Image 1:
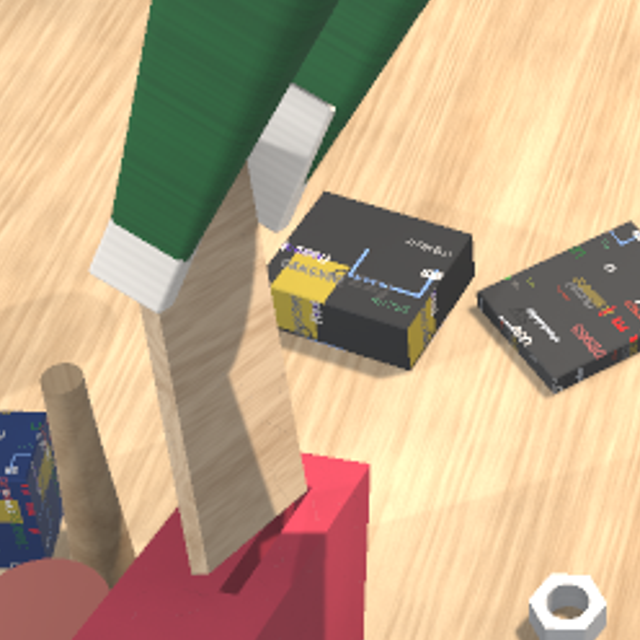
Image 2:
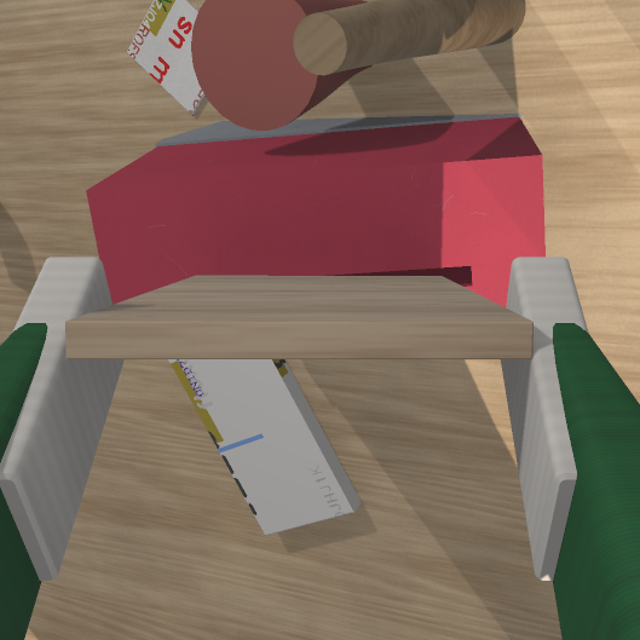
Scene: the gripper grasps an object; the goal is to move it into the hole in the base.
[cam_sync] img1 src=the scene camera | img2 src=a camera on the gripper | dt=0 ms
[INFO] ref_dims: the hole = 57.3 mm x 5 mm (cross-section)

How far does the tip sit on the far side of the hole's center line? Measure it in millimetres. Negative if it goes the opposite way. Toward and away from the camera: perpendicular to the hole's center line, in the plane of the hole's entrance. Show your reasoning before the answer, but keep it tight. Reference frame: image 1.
Image 1: tip at (252,531), hole at (267,536)
Image 2: tip at (319,285), hole at (350,283)
Let g be the gap along the axis, d the offset away from image 1's camera, and s the offset to the right in image 1
s ≈ -3.8 mm
In image 1 it looks 1.5 mm out along the axis: 0.86 g + 0.5 d = 1.5
In image 2 it looks 2.3 mm out along the axis: 0.34 g - 0.6 d + 0.73 s = 2.3
Solving: g = 5.0 mm, d = -5.6 mm
Answer: -5.6

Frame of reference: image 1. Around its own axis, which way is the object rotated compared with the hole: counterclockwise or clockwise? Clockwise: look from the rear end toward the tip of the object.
clockwise

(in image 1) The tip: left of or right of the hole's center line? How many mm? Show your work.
Tip at (252,531), hole at (267,536)
Gap along the axis ≈ 5.0 mm
Pushed straight in, it lands at (251,548)
Its miss has a component of 15.2 px left
Scale that way ≈ 3.96 px/mm
Offset = 15.2 / 3.96 = 3.8 mm
Answer: left, 3.8 mm

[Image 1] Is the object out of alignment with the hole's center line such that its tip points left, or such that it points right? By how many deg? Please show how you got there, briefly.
Tip at (252,531)
50 mm back along its center line: (216,342)
If it were straight, that would be at (256,353)
The difference has a component of 40.6 px left
At about 4.08 px/mm, that's 40.6 / 4.08 = 10.0 mm
Its rear end leans asin(10.0 / 50) = 12° that way, so its tip points right
Answer: right, 12 degrees

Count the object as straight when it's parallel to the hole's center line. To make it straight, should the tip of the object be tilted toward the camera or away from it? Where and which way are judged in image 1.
The tip should be tilted 12° away from the camera.
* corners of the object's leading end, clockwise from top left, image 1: (191,575), (291,491), (307,490), (208,574)
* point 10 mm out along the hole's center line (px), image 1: (268,502)
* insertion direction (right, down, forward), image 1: [-0.09, 0.94, 0.34]
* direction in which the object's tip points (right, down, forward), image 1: [0.14, 0.97, 0.18]
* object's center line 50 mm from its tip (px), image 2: (313,305)
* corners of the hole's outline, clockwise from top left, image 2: (230,281), (471,265), (472,286), (233,301)
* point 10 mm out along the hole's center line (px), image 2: (346,298)
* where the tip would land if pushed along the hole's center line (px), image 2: (322,278)

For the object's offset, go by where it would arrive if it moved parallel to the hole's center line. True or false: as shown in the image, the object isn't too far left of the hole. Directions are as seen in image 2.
False

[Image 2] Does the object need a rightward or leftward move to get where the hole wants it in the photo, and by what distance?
Rightward, 6.8 mm
